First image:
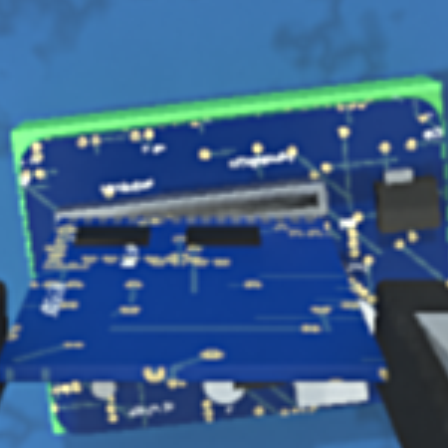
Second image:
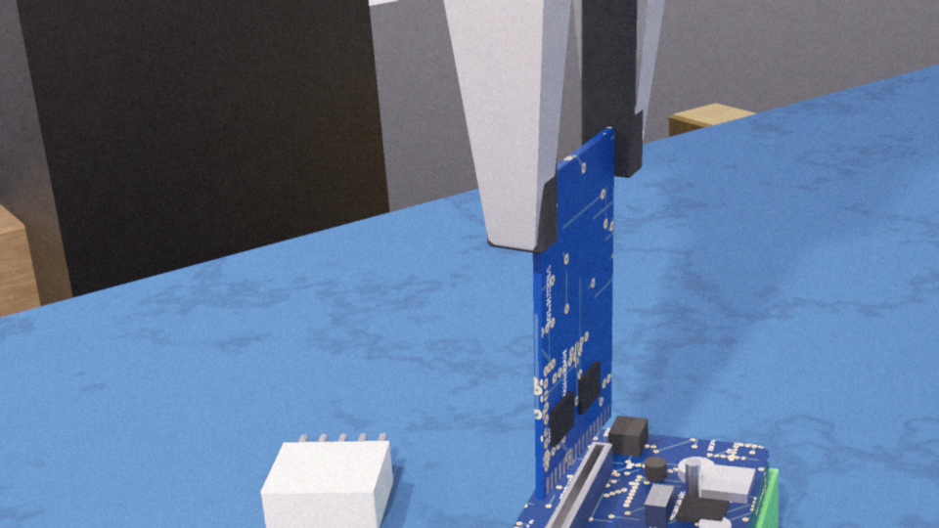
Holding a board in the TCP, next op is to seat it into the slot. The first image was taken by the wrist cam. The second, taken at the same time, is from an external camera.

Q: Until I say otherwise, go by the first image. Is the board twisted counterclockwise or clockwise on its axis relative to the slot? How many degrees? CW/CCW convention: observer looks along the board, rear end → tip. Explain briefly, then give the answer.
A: Across its tip, its midline runs from (60, 222) to (322, 222)
Matched to the slot, that would run from (61, 236) to (321, 207)
So it's rolled about 7° clockwise
So: 7° clockwise

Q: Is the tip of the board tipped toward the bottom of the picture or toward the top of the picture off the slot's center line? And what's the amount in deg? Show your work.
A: Tip at (191, 222)
50 mm back along its center line: (191, 331)
If it were straight, that would be at (189, 308)
The difference has a component of 23.2 px toward the bottom of the picture
At about 9.6 px/mm, that's 23.2 / 9.6 = 2.4 mm
Its rear end leans asin(2.4 / 50) = 3° that way, so its tip points toward the top of the picture
So: 3° up

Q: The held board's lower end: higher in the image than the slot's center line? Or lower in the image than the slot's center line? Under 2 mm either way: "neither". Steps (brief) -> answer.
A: Tip at (191, 222), slot at (191, 214)
Gap along the axis ≈ 7.1 mm
Pushed straight in, it lands at (191, 213)
Its miss has a component of 0.4 px toward the top of the picture
Scale that way ≈ 6.95 px/mm
Offset = 0.4 / 6.95 = 0.1 mm
So: neither

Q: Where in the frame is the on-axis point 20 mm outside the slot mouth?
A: (190, 240)

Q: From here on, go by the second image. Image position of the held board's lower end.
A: (575, 456)

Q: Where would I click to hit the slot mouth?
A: (577, 487)

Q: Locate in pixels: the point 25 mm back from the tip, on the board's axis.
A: (575, 342)

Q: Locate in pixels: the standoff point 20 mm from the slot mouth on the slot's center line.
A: (572, 398)

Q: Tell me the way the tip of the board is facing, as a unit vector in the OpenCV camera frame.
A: [0.03, 0.93, 0.38]

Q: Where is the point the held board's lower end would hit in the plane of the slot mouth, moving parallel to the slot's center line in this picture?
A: (577, 487)

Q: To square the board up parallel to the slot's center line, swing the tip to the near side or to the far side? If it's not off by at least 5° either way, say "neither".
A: neither
